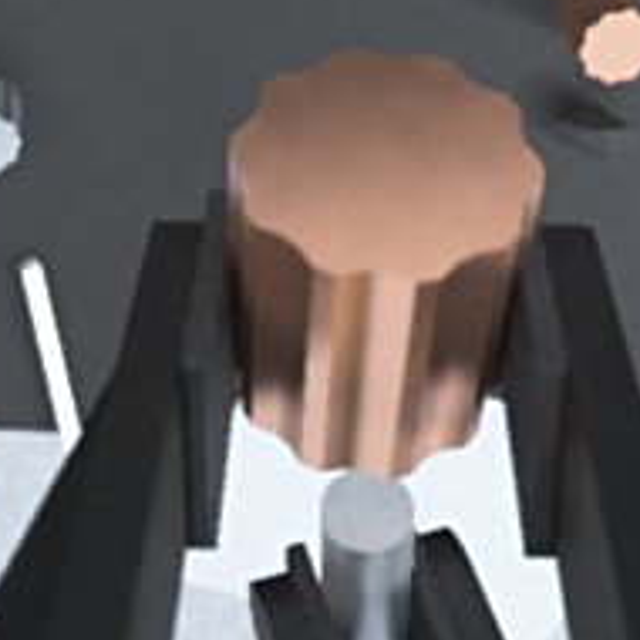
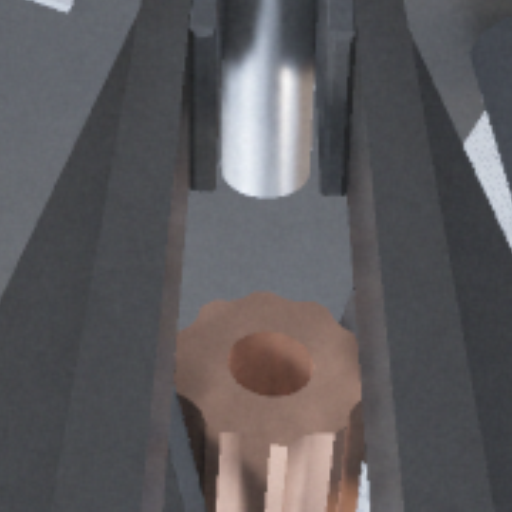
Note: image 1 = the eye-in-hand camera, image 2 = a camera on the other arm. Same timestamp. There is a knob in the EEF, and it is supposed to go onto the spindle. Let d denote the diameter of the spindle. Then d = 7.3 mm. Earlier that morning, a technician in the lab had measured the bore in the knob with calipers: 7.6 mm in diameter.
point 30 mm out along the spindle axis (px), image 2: [258, 426]
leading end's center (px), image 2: [270, 363]
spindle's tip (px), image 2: [265, 167]
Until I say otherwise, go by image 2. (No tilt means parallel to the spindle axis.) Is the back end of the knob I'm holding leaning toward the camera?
Yes.
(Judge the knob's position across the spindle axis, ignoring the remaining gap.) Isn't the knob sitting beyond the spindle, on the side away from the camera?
No
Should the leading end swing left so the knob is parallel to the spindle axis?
yes
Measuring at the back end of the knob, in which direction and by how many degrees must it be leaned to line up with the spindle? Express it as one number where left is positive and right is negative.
-2.2°
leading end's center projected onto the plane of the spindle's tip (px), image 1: [360, 525]
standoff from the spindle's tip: 20.7 mm
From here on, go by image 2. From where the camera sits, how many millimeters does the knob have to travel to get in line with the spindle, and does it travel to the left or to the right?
0.9 mm, to the left
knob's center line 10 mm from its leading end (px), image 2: [263, 447]
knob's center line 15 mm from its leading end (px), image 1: [379, 218]
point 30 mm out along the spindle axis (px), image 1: [373, 255]
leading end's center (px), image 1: [363, 361]
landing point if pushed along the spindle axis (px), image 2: [276, 177]
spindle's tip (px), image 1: [367, 509]
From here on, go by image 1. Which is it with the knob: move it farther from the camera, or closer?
Move it farther from the camera, 1.4 mm.
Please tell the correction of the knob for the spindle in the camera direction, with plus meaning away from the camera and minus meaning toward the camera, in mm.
+1.4 mm
